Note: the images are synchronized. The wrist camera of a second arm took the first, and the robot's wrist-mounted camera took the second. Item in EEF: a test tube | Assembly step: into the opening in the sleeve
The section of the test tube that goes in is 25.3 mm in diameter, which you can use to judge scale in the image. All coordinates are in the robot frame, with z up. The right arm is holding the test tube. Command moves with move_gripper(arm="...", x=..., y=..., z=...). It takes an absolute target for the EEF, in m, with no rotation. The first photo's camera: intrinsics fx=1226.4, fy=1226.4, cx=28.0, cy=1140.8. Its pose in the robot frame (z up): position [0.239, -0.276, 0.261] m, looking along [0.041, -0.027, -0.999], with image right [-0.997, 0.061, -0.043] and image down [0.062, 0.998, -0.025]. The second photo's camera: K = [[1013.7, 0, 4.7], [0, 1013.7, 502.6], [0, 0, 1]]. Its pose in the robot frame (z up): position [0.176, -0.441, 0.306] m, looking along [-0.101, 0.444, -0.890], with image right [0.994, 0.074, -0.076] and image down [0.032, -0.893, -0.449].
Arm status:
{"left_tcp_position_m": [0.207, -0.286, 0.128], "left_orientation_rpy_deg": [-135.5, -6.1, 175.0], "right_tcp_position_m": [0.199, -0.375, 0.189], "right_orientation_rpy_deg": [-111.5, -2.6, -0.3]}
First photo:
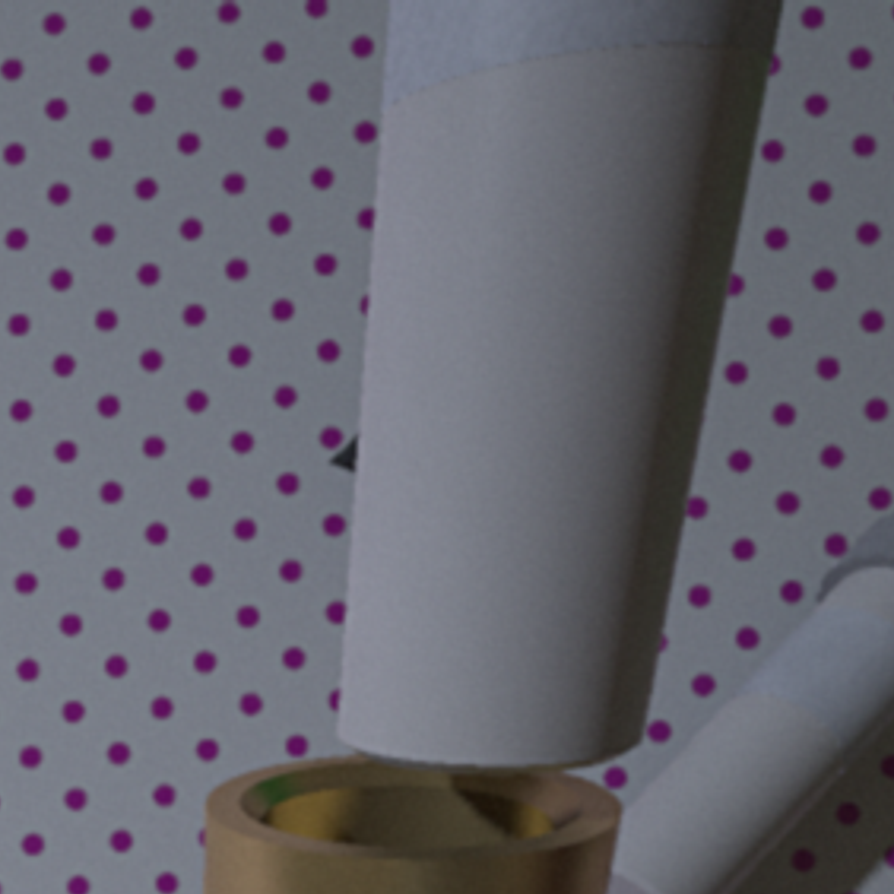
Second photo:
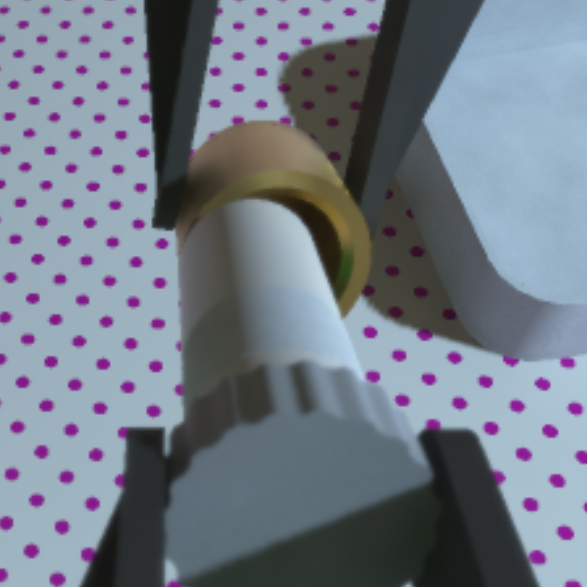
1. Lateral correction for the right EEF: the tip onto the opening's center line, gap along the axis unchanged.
move_gripper(arm="right", x=0.205, y=-0.376, z=0.187)

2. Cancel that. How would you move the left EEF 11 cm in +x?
move_gripper(arm="left", x=0.317, y=-0.286, z=0.128)
